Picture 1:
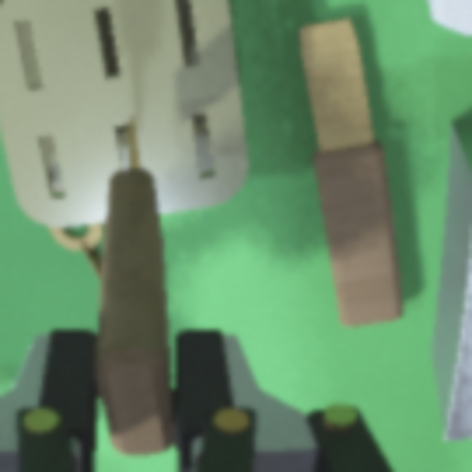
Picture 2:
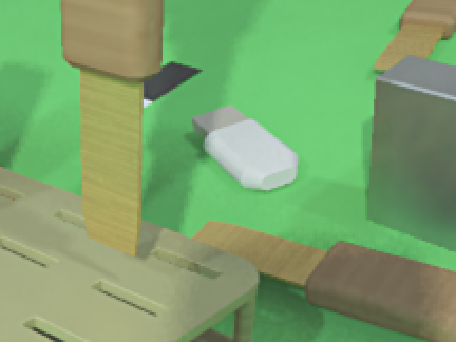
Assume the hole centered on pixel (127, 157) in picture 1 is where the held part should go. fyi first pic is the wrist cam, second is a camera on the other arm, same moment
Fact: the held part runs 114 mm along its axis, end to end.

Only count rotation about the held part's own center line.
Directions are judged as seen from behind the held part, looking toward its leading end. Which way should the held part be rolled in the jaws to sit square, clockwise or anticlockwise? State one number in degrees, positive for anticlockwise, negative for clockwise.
-7.8
